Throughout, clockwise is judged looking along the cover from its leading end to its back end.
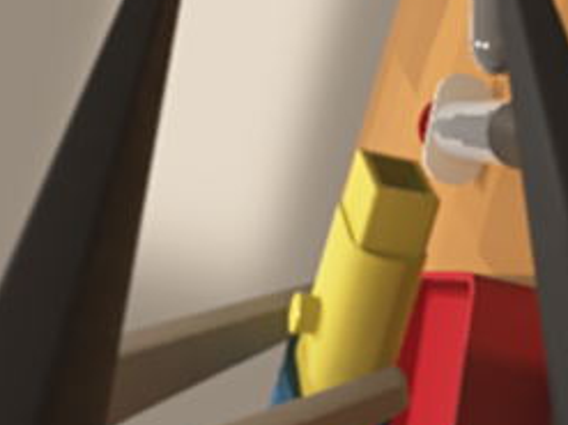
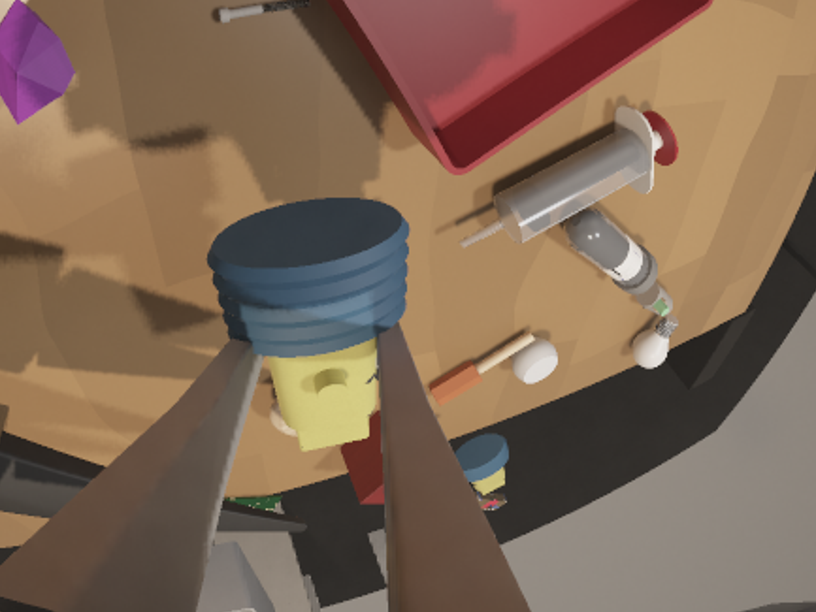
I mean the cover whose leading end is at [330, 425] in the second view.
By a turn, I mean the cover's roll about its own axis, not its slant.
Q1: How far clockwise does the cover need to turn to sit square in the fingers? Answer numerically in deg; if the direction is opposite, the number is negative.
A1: -13

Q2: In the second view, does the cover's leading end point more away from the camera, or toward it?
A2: away

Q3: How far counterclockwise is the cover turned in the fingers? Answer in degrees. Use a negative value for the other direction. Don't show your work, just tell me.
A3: -13

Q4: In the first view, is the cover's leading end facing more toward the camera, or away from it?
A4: toward
